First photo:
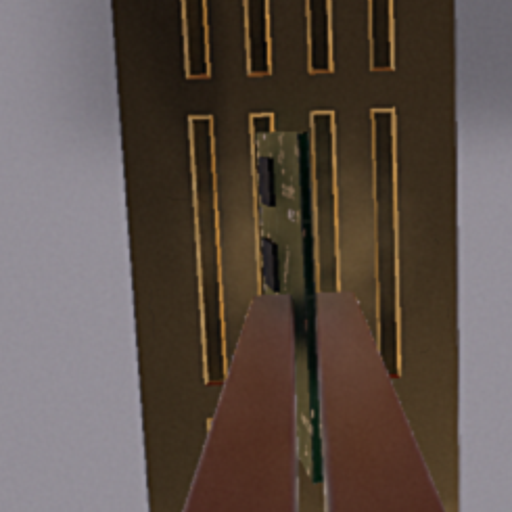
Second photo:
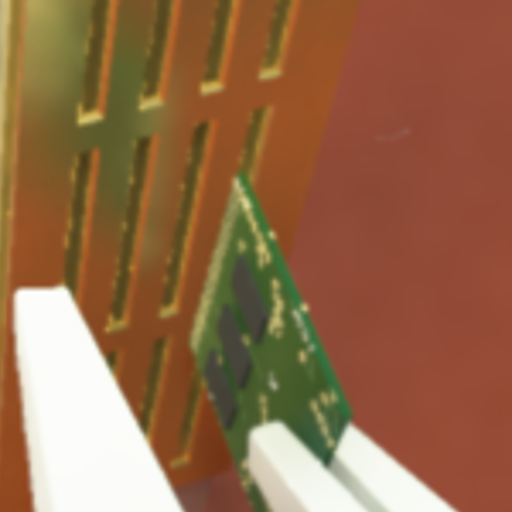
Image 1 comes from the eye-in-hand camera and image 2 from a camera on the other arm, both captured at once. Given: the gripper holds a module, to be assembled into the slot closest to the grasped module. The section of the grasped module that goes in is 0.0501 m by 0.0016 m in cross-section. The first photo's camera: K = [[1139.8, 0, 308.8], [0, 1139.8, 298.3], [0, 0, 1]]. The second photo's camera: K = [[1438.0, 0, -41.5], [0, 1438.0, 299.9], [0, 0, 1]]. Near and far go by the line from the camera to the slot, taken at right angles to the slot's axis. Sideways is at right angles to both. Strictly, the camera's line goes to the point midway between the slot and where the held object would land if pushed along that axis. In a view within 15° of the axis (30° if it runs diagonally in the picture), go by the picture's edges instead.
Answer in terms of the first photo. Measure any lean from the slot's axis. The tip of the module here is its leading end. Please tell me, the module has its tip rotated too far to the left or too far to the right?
Too far to the left.
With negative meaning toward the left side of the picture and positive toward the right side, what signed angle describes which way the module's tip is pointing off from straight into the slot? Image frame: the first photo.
-8°
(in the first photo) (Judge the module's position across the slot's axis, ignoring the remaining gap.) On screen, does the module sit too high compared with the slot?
No
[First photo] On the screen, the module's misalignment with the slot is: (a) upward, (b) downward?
(b) downward
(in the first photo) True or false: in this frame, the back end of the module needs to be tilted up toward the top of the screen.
False
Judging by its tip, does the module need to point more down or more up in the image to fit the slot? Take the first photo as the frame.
up
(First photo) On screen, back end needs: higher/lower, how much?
Lower, 4°
